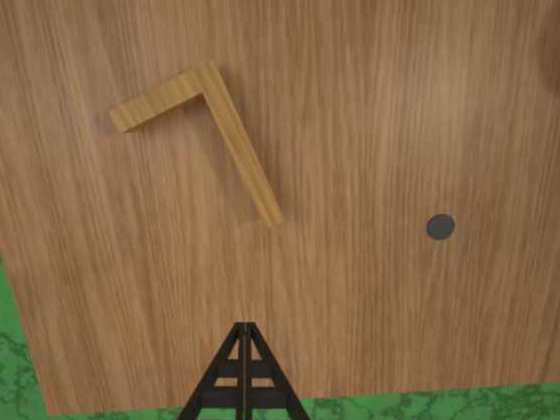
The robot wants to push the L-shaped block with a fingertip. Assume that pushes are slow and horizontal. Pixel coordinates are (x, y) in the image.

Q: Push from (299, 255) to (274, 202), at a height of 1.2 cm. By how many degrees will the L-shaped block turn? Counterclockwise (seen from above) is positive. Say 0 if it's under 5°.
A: 0
